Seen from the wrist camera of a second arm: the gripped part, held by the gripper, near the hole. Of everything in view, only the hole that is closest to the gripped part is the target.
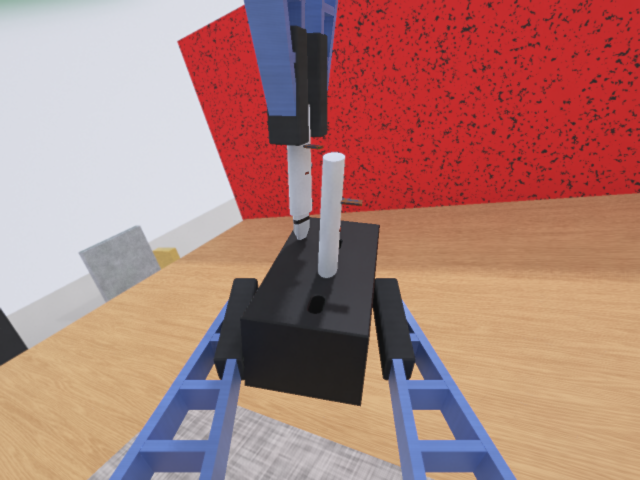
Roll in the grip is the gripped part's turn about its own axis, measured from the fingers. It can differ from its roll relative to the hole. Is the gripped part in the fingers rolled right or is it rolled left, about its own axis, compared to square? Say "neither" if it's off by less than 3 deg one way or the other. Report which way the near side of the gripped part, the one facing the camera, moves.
left

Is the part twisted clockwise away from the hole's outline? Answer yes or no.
Yes

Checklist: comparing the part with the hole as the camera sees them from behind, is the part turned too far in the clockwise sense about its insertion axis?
Yes

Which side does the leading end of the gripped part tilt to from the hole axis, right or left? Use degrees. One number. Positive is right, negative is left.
3

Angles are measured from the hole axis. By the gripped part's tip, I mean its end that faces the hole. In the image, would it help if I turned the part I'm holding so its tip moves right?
No

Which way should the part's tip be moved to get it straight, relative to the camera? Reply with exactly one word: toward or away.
away

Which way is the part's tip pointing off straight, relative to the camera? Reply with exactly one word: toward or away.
toward

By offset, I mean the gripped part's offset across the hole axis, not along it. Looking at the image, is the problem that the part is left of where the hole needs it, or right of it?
It's left of it.

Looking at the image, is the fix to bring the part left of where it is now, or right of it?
The fix is to bring it right.

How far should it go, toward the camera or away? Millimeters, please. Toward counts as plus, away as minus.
+3.3 mm

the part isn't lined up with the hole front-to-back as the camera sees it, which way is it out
back, away from the camera

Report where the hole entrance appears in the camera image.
[335, 243]

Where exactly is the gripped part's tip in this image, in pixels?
[301, 237]

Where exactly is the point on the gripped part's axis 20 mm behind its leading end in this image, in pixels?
[300, 189]

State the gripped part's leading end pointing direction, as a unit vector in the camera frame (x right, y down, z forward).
[0.01, 0.92, 0.39]

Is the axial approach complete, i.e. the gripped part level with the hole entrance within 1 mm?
yes

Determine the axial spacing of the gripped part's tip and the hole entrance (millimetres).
0.2

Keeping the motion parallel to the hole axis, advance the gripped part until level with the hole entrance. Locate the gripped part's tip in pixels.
[301, 238]
